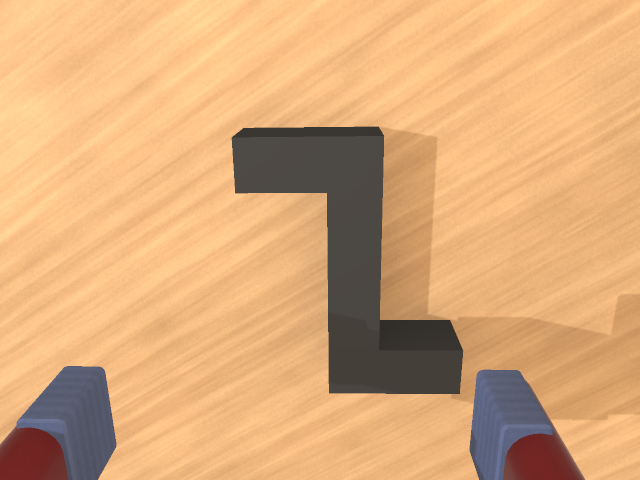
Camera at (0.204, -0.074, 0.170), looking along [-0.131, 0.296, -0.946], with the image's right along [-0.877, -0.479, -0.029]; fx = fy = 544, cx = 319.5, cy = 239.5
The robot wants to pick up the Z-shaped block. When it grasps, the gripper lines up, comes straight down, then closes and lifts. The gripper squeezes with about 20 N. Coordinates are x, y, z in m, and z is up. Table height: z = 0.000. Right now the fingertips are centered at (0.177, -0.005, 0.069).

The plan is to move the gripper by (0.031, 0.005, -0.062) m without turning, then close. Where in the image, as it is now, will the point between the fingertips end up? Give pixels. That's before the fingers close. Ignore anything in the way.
(214, 261)

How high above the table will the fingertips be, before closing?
0.007 m

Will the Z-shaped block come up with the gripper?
No.

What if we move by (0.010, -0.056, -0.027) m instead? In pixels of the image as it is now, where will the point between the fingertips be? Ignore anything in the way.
(375, 142)

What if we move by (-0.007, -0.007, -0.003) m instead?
(332, 391)

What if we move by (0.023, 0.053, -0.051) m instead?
(165, 404)

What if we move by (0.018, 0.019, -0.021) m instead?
(203, 385)

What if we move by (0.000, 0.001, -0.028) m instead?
(296, 349)

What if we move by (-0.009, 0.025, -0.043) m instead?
(289, 395)

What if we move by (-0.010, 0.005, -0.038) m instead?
(324, 356)
